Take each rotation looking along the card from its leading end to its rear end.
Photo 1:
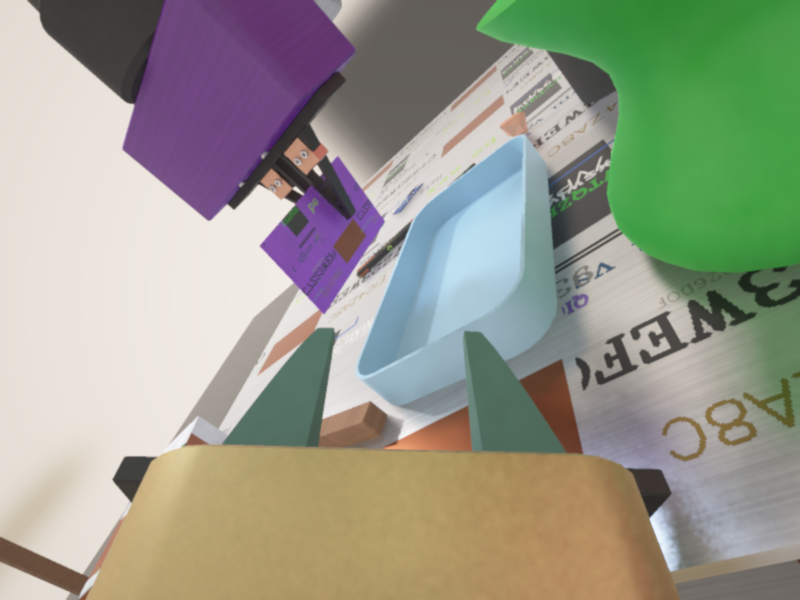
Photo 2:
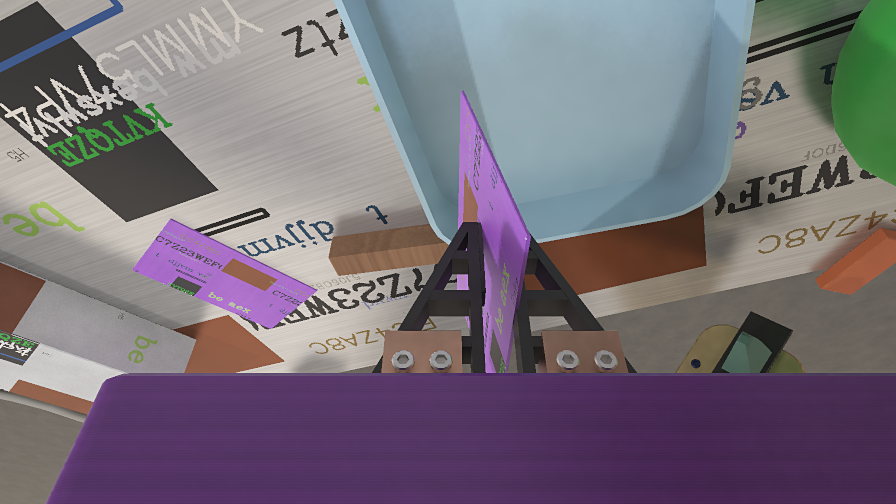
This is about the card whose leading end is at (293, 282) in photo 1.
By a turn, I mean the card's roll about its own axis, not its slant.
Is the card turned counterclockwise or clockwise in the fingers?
clockwise

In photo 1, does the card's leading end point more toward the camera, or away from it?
toward
